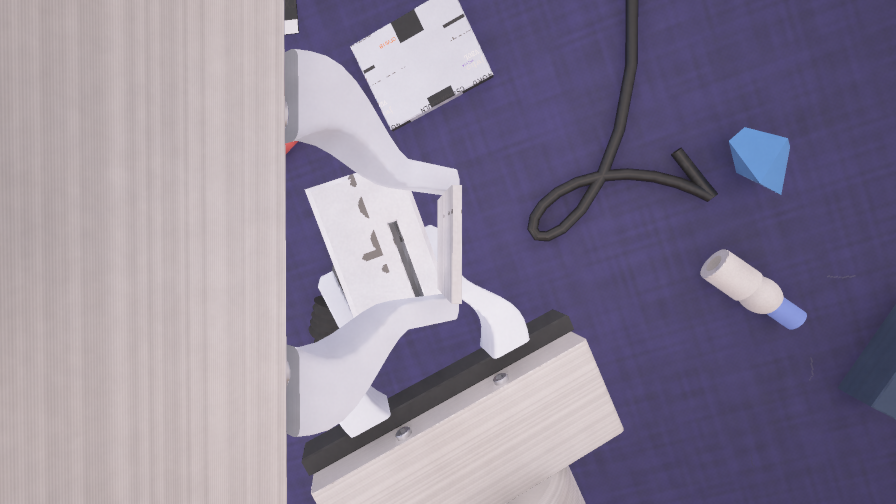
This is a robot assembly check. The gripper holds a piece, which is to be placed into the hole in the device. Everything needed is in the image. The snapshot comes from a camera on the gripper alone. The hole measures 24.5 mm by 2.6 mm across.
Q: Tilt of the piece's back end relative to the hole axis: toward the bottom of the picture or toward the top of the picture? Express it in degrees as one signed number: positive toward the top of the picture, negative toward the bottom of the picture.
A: 0

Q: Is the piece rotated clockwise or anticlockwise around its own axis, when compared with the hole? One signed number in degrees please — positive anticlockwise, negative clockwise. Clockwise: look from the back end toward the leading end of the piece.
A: -20

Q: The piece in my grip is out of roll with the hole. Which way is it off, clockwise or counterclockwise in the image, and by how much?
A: Clockwise, by 20°.

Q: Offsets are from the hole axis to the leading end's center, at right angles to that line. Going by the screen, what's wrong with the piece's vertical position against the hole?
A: It's high

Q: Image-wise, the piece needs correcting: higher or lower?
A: Lower

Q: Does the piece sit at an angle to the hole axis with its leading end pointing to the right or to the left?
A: right

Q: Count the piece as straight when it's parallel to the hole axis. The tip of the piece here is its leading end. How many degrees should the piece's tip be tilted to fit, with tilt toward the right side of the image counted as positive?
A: -5°
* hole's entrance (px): (407, 261)
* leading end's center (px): (441, 244)
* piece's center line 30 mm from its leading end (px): (455, 244)
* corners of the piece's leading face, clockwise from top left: (437, 200), (444, 200), (444, 288), (437, 288)
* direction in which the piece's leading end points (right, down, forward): [-0.12, -0.02, 0.99]
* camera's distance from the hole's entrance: 13.0 cm

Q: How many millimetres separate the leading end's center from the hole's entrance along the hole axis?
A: Can't tell exactly when looking along the axis: about 3 to 17 mm. A side view would help.
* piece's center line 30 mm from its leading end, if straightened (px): (467, 243)
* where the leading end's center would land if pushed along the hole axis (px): (434, 244)
